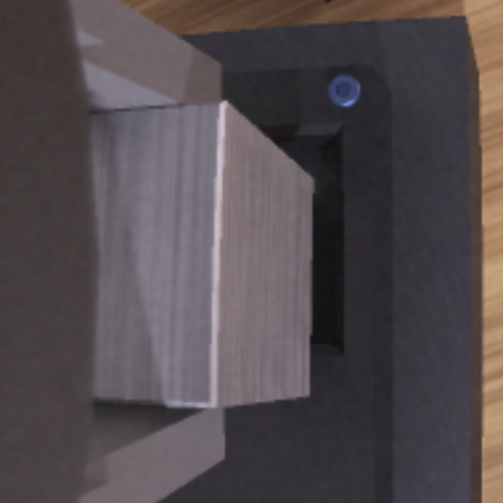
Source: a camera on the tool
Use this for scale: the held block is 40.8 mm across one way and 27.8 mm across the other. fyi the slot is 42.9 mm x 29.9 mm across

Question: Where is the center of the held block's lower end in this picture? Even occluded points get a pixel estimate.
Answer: (241, 286)
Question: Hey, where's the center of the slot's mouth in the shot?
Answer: (262, 239)
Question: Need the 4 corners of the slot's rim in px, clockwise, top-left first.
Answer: (195, 139), (333, 132), (334, 345), (194, 343)
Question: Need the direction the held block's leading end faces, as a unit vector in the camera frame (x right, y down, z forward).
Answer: [0.19, 0.11, 0.98]
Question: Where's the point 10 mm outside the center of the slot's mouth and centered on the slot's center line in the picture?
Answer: (247, 236)
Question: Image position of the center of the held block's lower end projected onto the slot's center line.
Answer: (244, 236)
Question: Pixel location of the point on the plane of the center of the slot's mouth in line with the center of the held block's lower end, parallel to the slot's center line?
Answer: (259, 286)
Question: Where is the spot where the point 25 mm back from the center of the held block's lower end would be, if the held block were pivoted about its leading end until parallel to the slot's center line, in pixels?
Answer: (193, 287)
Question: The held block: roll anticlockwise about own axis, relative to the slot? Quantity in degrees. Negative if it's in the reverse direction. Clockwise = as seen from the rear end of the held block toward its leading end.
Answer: 0
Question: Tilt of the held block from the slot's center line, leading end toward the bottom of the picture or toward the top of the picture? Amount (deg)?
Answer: down, 5 degrees
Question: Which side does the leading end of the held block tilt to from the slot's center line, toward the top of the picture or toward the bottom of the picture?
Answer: down
